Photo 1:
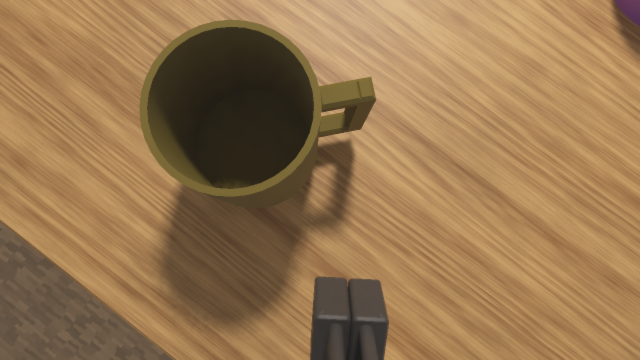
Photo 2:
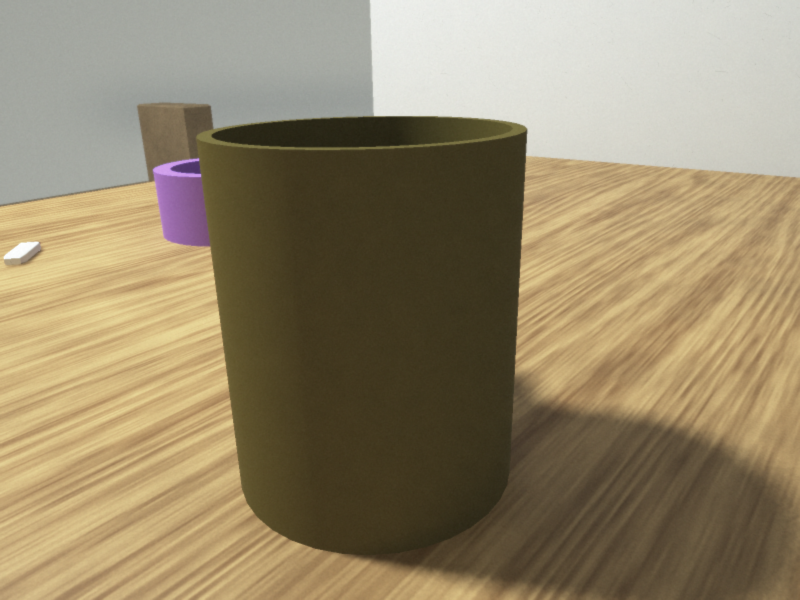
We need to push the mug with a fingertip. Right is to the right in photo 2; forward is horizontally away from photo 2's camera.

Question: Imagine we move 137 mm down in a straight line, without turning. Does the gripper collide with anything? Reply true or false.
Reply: false
